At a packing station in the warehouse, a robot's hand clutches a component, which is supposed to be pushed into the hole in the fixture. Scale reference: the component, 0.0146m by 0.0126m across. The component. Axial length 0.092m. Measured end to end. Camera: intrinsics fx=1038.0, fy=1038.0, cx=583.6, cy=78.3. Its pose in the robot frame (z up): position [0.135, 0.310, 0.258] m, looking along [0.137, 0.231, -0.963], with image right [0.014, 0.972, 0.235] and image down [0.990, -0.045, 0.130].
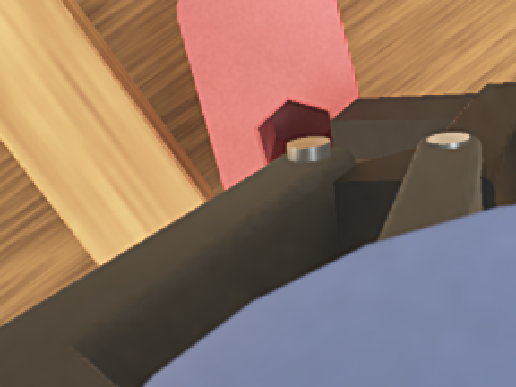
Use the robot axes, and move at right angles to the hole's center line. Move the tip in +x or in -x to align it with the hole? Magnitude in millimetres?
+x, 2.7 mm
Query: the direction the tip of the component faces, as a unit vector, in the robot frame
[0.13, -0.47, -0.87]
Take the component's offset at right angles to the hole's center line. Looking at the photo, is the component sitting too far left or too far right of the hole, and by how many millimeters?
Too far right, 12.1 mm
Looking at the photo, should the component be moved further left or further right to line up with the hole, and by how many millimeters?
Further left, 12.1 mm
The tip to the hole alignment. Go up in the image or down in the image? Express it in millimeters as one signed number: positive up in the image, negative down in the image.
-2.9
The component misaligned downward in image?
No
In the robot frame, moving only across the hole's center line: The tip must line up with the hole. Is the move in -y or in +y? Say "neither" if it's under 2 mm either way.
-y
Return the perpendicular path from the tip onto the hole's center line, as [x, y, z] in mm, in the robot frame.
[2.7, -12.2, 0.0]
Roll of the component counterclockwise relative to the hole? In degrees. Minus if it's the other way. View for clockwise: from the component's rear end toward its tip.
-9
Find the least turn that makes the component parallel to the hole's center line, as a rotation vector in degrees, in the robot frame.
[28, 8, 0]
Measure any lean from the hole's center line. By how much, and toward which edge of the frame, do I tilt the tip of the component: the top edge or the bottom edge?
8° toward the top edge
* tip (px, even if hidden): (358, 134)
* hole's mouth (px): (298, 139)
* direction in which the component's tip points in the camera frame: [-0.66, 0.03, 0.75]
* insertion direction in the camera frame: [-0.23, -0.13, 0.96]
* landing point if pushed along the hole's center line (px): (357, 122)
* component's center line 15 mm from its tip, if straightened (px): (360, 149)
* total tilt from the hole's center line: 29°
